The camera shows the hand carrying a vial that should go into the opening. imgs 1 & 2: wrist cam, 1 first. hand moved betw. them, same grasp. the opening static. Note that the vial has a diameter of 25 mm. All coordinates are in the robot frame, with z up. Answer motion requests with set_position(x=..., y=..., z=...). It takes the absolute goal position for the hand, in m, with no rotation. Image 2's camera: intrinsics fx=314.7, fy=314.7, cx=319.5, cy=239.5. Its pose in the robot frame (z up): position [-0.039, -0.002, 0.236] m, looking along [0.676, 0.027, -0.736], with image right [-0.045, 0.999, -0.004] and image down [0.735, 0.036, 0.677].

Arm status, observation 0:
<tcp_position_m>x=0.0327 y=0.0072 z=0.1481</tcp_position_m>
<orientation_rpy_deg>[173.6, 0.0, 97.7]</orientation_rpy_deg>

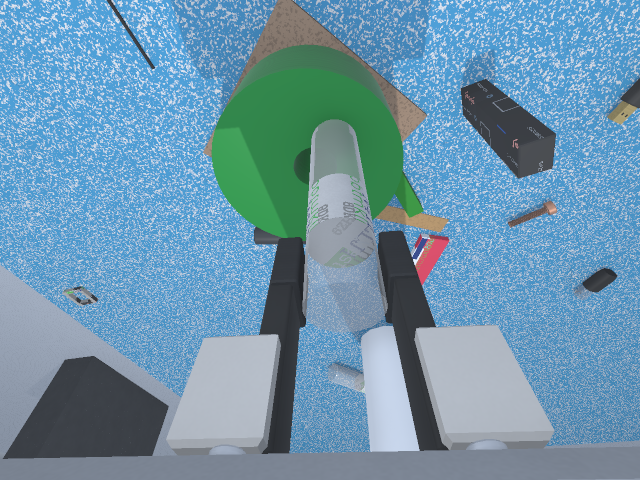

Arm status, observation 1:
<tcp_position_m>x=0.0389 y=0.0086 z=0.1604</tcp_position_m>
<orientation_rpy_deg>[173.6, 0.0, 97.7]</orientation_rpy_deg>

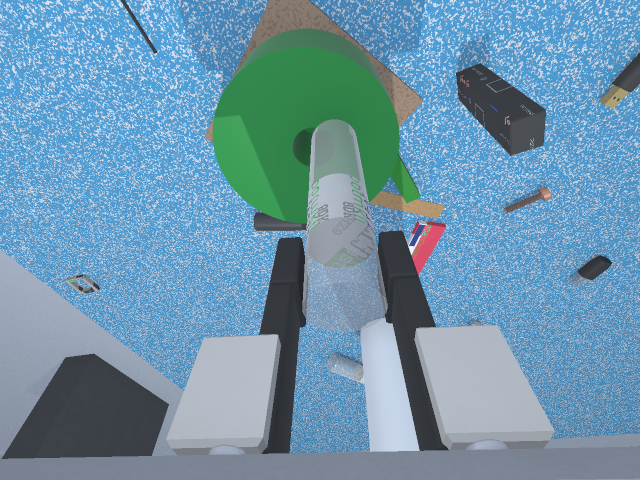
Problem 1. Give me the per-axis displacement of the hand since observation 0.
x=0.0062 y=0.0014 z=0.0123
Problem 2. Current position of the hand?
x=0.0389 y=0.0086 z=0.1604
